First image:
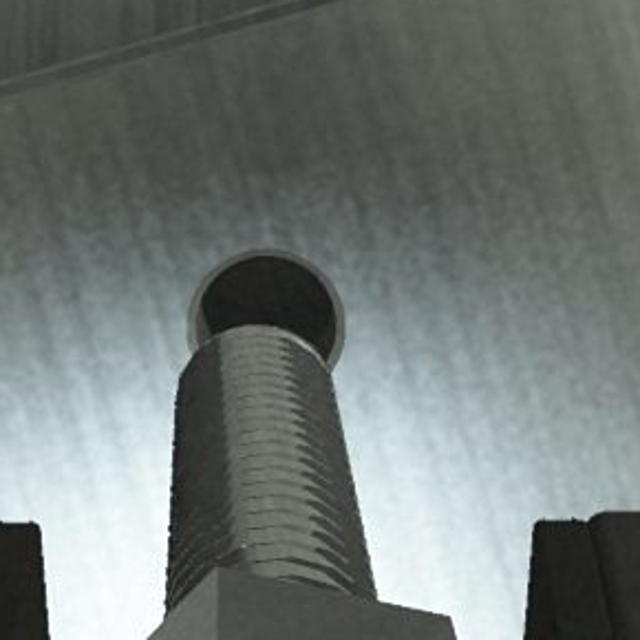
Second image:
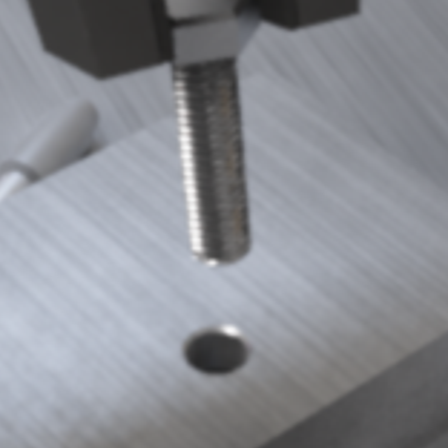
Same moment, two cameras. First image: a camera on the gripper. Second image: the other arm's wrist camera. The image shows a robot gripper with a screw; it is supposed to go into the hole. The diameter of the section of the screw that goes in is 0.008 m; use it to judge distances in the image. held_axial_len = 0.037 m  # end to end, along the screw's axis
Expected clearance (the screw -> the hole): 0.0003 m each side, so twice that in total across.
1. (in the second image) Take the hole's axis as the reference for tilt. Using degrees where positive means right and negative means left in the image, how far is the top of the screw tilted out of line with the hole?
-4°
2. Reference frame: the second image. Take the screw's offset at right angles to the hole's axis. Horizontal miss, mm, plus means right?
1 mm
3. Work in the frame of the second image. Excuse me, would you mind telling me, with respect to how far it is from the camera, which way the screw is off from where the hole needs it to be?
Too near the camera
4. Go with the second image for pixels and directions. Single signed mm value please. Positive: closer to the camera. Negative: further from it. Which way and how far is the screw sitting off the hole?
1
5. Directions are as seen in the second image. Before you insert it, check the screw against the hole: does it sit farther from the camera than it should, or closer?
Closer
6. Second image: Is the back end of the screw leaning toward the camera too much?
No
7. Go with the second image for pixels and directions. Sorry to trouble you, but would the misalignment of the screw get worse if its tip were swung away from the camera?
No
